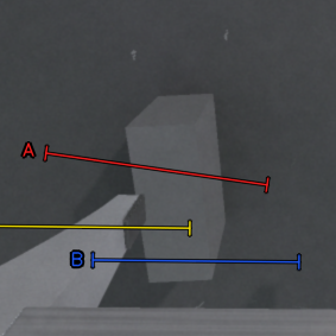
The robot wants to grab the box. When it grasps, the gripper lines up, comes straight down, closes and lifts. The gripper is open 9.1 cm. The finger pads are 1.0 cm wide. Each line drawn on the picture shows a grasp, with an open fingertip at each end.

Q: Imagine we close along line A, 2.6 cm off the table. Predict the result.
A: It's held firmly, and lifts cleanly.
